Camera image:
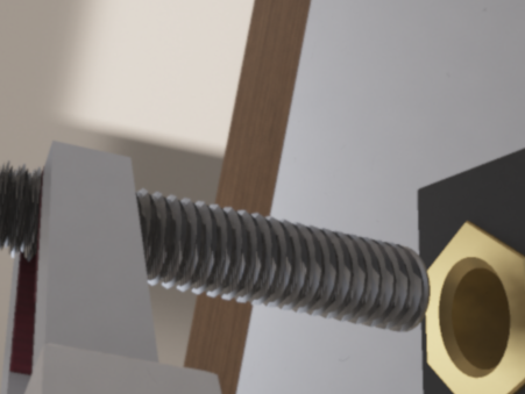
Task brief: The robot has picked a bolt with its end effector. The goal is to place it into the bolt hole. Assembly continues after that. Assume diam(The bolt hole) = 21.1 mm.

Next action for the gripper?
Tilt the bolt's rear end 10° to the far side, pivoting on its tip. Move the bolt 2.7 mm toward the bottom of the picture and 7.9 mm to the near side. Then slide it straight in.

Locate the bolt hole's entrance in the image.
(471,315)

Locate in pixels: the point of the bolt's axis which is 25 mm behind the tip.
(304,268)

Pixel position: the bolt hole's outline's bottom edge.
(469,366)

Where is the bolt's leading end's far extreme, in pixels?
(377,283)

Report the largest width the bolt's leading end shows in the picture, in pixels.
81

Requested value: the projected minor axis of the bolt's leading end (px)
53

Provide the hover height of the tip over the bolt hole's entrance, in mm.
11.2

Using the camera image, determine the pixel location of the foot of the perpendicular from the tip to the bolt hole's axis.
(420,304)

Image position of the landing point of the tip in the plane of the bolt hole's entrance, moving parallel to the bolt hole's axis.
(450,298)

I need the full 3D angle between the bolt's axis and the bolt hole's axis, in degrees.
10
